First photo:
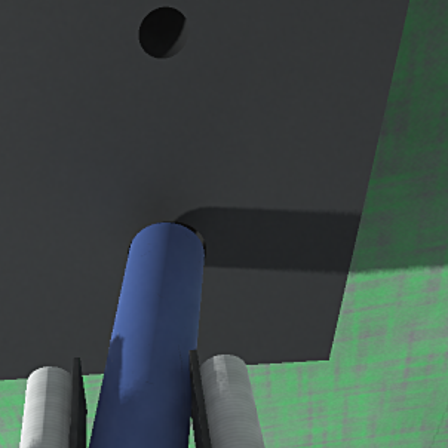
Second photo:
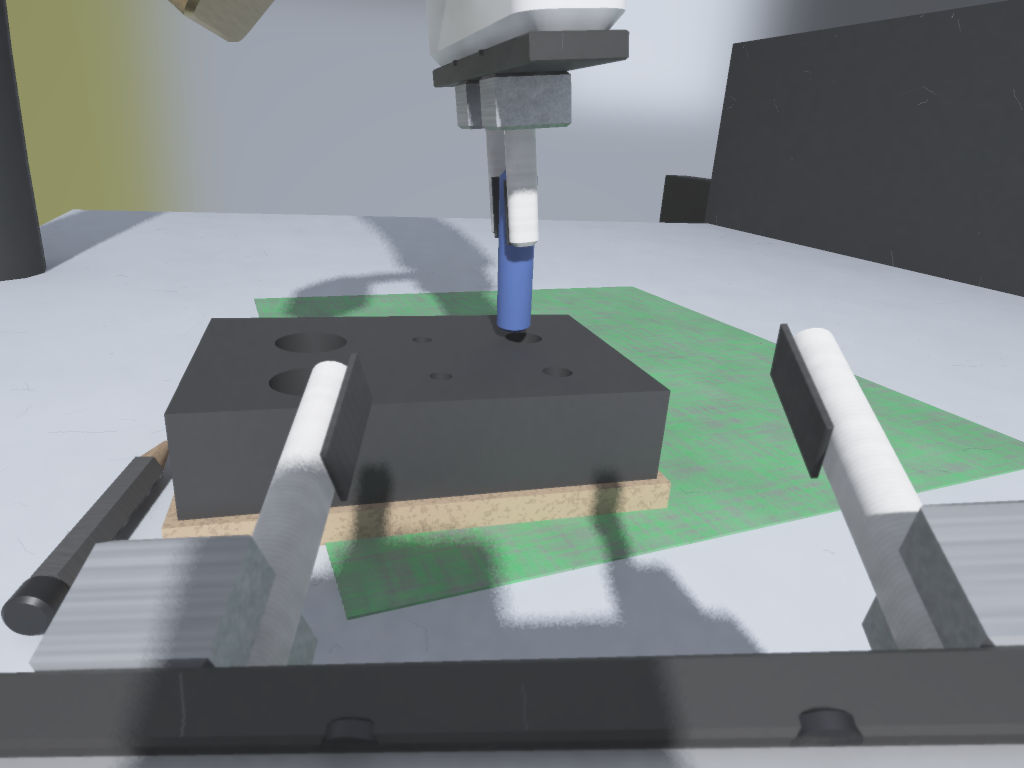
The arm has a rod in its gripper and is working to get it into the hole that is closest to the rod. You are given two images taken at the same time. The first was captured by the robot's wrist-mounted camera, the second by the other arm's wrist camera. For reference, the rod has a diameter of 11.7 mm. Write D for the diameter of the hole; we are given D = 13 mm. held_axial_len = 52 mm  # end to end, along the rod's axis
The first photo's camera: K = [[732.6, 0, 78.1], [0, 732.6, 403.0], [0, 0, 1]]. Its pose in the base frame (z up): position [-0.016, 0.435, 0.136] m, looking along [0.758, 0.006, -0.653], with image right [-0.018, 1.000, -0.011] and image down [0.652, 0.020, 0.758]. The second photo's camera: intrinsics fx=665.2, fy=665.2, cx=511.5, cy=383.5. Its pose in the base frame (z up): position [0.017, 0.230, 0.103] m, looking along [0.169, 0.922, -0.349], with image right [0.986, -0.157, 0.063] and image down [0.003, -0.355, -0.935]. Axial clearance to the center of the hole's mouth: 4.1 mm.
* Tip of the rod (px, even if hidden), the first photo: (167, 250)
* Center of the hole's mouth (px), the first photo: (166, 254)
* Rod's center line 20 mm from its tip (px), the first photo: (155, 331)
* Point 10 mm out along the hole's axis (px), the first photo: (171, 294)
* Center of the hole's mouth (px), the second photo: (523, 337)
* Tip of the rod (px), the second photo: (513, 326)
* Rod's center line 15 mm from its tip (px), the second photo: (514, 285)
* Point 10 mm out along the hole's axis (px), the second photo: (525, 309)
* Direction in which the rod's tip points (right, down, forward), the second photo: [-0.03, 0.87, 0.50]
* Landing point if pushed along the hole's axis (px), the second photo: (512, 338)
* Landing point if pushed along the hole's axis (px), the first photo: (165, 234)
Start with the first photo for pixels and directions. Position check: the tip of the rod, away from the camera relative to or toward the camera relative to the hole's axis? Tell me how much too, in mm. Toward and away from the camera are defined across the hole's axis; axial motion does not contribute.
4 mm toward
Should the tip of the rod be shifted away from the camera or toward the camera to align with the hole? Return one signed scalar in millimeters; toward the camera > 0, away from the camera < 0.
-4
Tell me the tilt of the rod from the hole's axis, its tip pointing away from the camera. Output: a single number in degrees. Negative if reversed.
5.0
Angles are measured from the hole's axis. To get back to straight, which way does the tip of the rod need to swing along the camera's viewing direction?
Toward the camera
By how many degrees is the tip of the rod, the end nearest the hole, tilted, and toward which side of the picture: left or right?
8.1° to the right
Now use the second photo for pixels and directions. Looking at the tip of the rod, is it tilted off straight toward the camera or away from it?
Away
